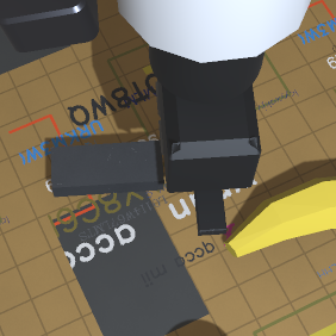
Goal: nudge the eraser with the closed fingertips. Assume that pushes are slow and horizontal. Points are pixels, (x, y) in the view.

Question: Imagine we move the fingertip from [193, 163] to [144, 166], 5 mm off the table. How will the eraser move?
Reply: It slides along with almost no turn.
